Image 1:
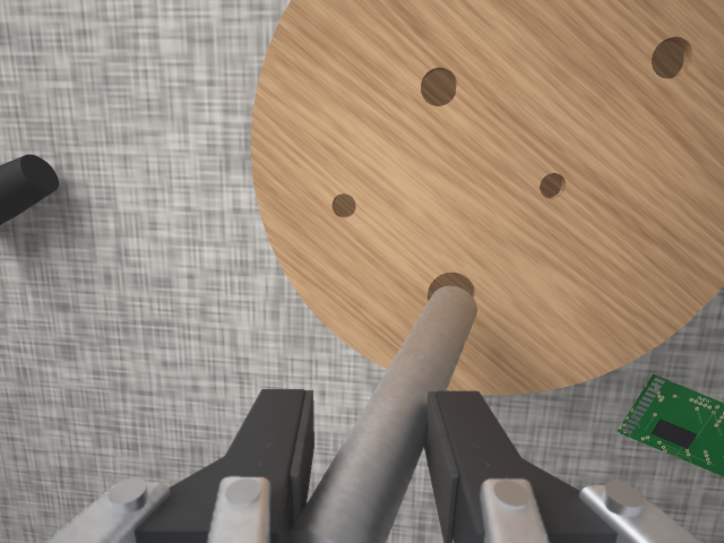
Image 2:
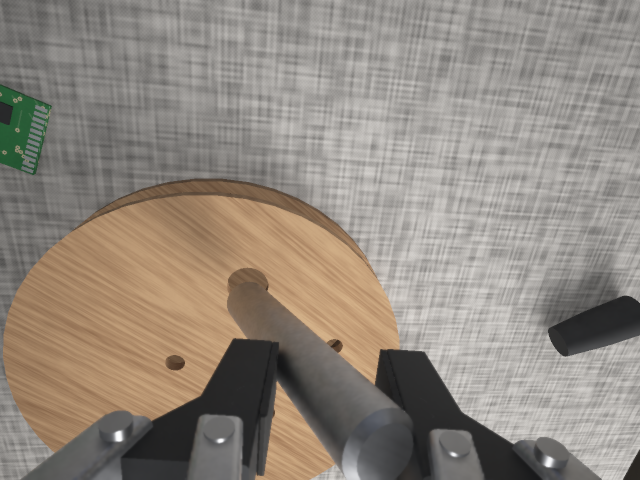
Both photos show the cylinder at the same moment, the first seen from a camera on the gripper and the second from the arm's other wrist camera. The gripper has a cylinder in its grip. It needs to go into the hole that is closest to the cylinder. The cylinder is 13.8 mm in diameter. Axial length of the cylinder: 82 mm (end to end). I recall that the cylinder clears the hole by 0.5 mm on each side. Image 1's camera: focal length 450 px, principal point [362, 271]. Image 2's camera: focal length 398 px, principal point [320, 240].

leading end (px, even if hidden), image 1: [454, 304]
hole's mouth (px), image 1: [451, 295]
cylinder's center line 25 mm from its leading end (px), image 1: [430, 353]
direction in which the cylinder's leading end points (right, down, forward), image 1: [0.41, -0.42, 0.81]
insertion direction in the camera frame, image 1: [0.11, -0.23, 0.97]
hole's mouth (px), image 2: [247, 286]
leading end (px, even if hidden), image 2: [246, 300]
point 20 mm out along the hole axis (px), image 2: [244, 317]
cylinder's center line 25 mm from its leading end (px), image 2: [269, 326]
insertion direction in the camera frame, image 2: [-0.12, -0.39, 0.91]
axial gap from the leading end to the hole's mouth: 9.8 mm
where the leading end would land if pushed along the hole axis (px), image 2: [247, 286]
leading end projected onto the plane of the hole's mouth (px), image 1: [451, 295]
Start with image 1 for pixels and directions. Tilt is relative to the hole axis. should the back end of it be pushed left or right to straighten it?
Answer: right
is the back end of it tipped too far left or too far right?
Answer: left
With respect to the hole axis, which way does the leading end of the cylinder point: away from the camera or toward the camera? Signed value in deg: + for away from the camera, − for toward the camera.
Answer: -7
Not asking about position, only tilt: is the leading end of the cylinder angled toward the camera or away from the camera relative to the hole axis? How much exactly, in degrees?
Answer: 7 degrees toward
